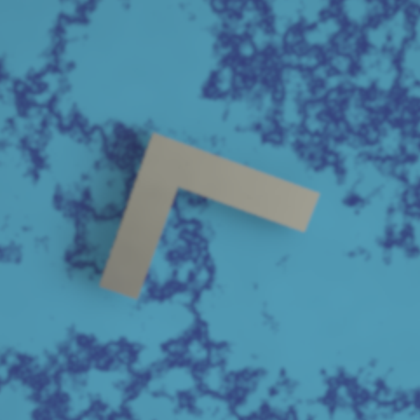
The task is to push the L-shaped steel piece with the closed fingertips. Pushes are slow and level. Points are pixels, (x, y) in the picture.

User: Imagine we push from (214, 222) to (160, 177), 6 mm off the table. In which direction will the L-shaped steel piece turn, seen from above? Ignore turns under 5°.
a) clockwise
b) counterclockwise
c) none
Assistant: c
